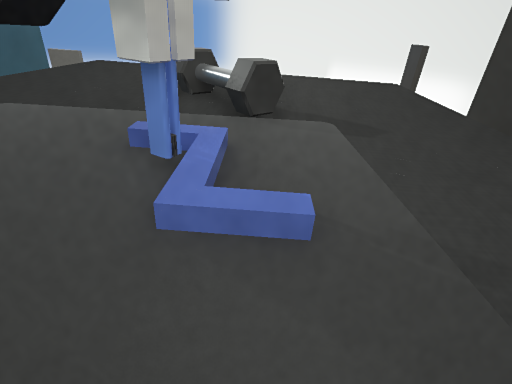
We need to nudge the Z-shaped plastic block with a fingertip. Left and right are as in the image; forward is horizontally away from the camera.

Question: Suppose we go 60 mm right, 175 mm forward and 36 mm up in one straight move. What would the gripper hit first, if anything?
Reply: The Z-shaped plastic block
